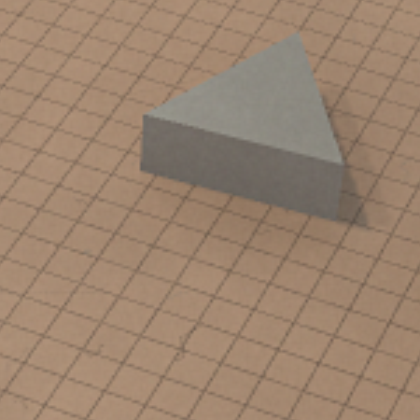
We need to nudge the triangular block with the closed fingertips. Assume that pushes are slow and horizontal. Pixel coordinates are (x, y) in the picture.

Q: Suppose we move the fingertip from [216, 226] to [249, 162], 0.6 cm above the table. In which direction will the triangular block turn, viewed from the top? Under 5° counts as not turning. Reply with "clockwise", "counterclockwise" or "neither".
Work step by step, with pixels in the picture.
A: In the picture, it goes mostly up.
The center of mass is at [259, 130]. Projected to the push's height, it's at [258, 140].
The push's line passes through the center of mass.
Pushing up, through the center of mass, slides it with almost no turn.
Answer: neither
